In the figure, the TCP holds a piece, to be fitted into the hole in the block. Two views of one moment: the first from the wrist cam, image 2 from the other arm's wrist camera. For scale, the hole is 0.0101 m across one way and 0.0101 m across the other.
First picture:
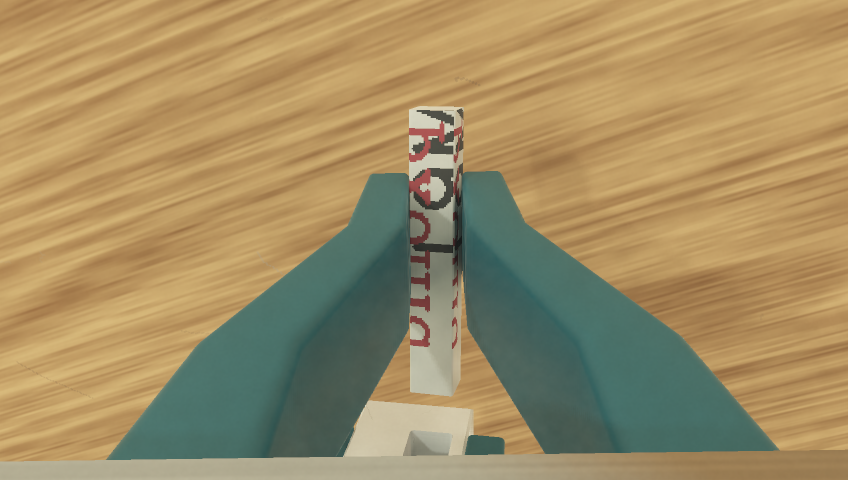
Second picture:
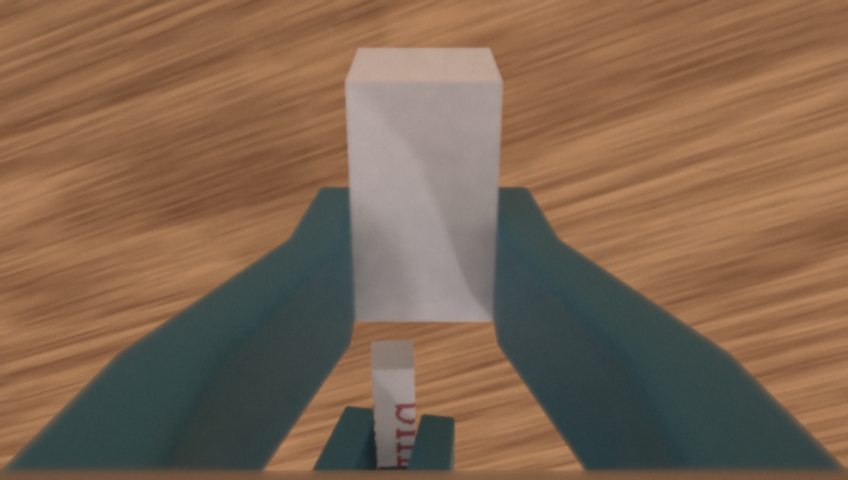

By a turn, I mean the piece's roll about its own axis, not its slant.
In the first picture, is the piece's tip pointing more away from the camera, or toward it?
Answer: Away
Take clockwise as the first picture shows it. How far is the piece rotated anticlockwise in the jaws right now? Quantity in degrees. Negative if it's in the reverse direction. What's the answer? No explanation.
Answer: -13
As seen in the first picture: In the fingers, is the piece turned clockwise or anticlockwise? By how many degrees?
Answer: 13° clockwise
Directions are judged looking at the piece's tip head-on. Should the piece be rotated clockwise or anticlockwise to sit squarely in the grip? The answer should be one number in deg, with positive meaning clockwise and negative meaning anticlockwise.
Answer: 13
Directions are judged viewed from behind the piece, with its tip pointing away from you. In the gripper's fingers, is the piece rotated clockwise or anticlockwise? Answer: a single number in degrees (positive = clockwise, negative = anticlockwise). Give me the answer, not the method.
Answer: 13
